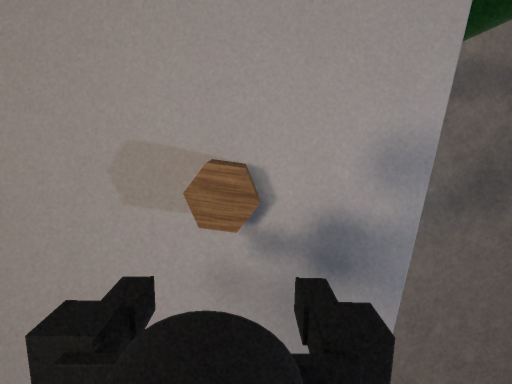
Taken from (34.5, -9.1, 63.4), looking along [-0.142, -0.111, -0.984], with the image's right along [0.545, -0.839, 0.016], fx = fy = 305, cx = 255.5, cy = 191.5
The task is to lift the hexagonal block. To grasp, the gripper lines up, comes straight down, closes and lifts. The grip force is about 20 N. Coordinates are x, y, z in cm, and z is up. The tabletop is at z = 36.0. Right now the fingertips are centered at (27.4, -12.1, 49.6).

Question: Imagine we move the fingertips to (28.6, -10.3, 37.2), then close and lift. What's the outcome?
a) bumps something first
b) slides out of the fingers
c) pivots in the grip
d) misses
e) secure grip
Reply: e

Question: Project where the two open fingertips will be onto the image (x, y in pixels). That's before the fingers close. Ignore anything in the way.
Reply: (187, 201) and (265, 202)
